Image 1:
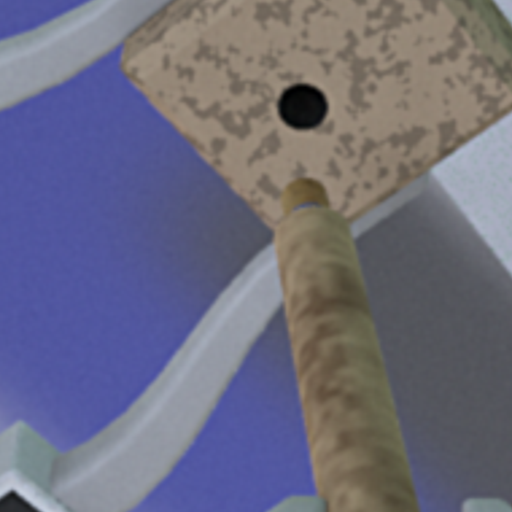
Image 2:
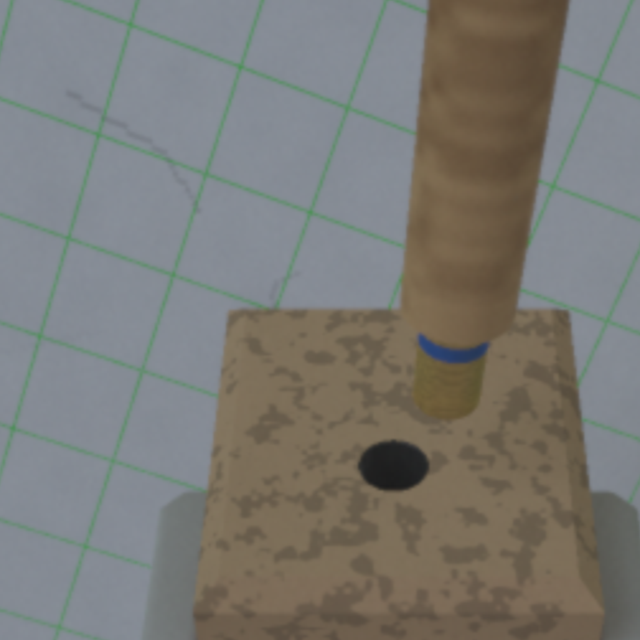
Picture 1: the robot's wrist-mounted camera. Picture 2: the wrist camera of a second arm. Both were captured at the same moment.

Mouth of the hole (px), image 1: (302, 107)
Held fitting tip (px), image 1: (303, 197)
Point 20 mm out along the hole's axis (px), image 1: (305, 199)
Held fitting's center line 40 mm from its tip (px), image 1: (353, 433)
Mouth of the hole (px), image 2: (393, 465)
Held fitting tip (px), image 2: (445, 398)
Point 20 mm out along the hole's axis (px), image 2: (393, 273)
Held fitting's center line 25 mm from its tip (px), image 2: (486, 92)
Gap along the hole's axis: 11 mm
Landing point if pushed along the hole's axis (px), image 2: (442, 495)
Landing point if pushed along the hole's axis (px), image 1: (302, 148)
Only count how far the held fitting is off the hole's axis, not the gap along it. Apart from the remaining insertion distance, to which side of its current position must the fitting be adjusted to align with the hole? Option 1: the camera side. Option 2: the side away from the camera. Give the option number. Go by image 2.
2
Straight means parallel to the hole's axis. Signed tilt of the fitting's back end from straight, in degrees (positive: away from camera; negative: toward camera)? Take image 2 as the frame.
+4°
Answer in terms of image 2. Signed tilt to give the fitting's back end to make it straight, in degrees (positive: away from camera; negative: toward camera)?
-4°
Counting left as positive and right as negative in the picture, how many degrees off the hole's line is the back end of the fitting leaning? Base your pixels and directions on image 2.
-4°
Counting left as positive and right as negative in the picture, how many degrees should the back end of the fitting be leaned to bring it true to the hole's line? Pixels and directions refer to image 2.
4°
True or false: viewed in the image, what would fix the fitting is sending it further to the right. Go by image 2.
False
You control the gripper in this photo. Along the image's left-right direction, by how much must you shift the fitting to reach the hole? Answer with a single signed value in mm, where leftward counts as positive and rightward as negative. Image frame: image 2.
+4 mm
